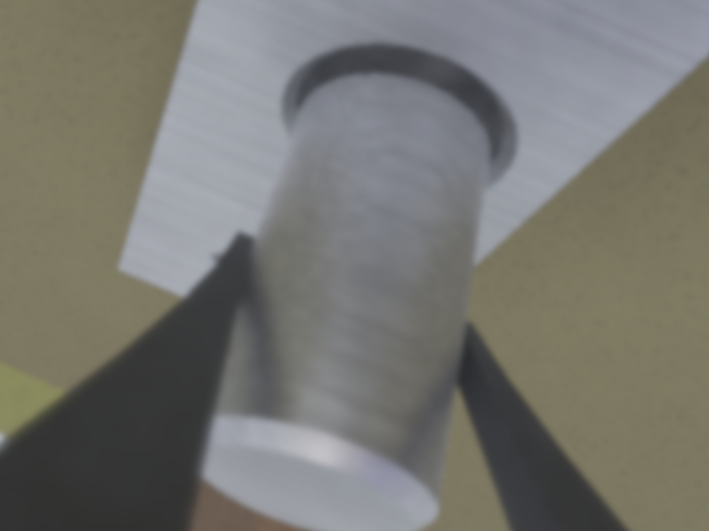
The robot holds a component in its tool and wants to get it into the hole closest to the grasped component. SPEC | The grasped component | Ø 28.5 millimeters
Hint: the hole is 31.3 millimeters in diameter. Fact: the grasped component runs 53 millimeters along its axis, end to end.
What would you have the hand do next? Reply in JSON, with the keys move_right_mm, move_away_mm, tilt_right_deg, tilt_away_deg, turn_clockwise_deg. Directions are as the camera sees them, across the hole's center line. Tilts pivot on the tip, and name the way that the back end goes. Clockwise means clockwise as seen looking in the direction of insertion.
{"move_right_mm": 0.2, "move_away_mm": -0.4, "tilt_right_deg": 0, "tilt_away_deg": 0, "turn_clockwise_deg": 0}
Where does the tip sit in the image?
[393, 133]
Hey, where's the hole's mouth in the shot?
[394, 131]
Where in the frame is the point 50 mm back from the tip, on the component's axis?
[308, 468]
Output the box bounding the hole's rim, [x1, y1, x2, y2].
[293, 54, 502, 196]
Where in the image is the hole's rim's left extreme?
[293, 106]
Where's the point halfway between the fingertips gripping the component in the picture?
[348, 288]
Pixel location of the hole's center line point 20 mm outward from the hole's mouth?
[367, 242]
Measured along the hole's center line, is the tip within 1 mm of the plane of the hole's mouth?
yes
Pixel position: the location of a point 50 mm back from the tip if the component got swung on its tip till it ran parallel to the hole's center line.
[308, 468]
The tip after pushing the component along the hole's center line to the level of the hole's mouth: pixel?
[393, 133]
